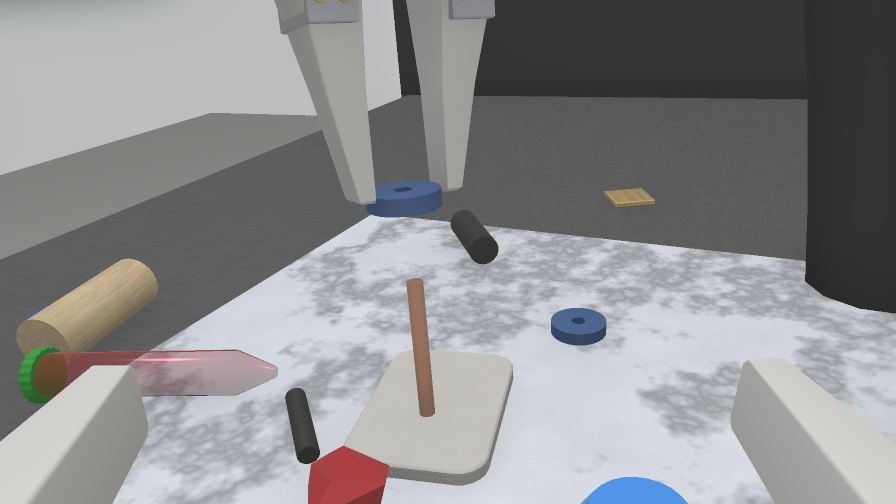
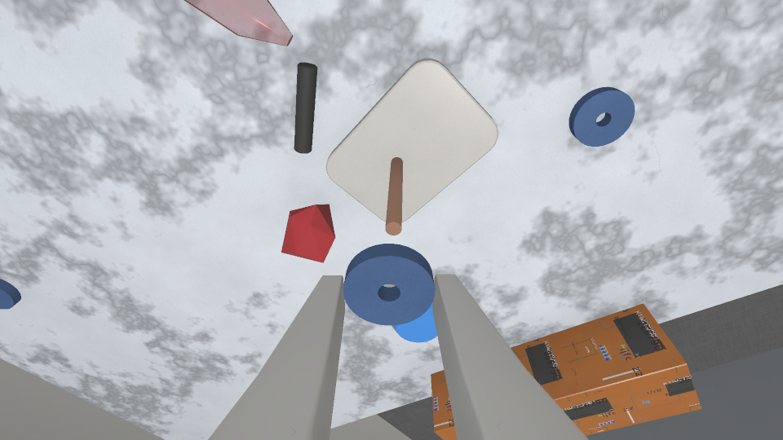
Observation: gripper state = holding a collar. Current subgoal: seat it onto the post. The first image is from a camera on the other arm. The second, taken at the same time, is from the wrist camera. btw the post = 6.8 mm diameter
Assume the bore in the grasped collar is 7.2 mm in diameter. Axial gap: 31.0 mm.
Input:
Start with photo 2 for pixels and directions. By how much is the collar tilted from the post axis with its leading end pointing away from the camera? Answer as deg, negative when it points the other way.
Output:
4
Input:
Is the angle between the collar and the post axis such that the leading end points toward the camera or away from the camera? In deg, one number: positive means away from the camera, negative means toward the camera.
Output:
4
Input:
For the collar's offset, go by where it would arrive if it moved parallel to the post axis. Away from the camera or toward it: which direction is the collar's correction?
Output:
Away from the camera.
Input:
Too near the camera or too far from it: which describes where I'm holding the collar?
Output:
Too near the camera.
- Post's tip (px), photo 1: [414, 281]
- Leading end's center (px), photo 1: [404, 206]
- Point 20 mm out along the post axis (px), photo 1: [410, 234]
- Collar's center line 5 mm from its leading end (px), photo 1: [403, 194]
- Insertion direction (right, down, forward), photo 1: [0.07, 0.92, 0.39]
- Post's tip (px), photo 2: [393, 228]
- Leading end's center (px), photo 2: [389, 279]
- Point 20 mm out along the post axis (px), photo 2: [391, 261]
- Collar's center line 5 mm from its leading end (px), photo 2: [389, 289]
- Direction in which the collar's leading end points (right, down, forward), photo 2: [0.01, -0.51, 0.86]
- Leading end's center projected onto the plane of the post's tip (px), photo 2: [392, 225]
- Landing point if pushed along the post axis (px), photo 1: [411, 280]
